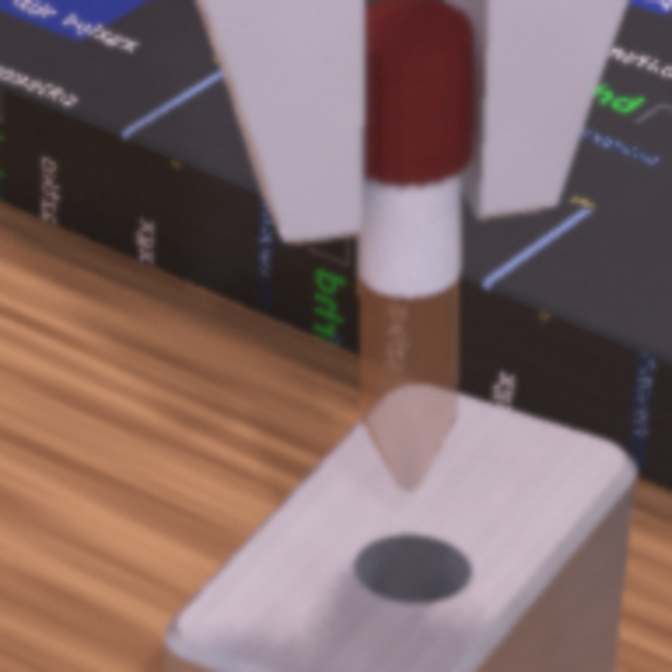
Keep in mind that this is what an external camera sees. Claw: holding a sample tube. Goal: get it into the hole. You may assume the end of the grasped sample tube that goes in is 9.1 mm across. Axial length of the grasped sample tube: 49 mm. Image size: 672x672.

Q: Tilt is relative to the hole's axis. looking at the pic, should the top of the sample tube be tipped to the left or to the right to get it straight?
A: right
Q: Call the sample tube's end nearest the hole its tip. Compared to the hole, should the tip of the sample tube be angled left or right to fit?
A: Left.
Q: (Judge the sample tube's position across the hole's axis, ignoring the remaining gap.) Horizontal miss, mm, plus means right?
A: -1 mm
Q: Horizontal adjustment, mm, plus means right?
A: 1 mm
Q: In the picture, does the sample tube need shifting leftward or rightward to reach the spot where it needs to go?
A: It needs shifting rightward.
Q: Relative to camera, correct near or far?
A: Near
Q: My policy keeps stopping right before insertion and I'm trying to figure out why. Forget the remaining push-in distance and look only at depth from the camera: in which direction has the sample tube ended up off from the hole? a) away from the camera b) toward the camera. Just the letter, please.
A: a
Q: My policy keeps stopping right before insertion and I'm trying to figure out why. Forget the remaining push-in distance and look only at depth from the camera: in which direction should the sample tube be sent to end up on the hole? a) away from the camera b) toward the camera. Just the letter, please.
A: b
